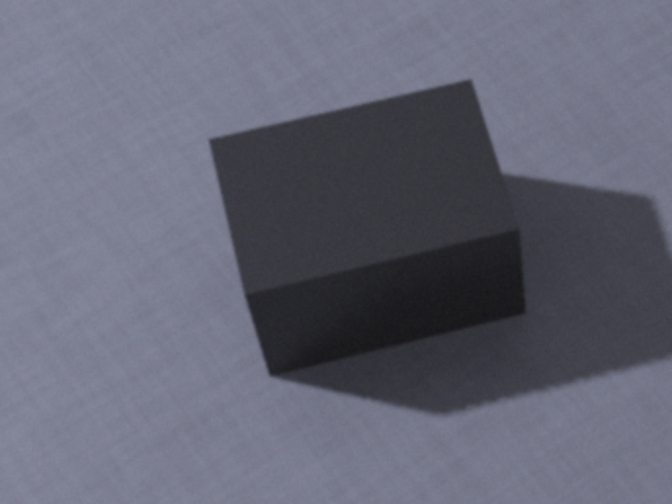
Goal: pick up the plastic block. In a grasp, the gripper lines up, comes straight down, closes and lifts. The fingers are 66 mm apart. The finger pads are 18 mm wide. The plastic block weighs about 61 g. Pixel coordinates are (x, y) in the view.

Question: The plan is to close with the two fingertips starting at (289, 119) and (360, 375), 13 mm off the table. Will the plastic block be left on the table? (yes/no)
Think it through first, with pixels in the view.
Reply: Way in: clear.
The fingers overlap it by 19 mm from their tips.
Width at the pads: 38 mm
Once gripped, the pads press on it head-on.
Weight: about 61 g
Center of mass: (370, 228), 10 mm horizontally from the middle of where it's gripped
The pads can hold that.
Answer: no
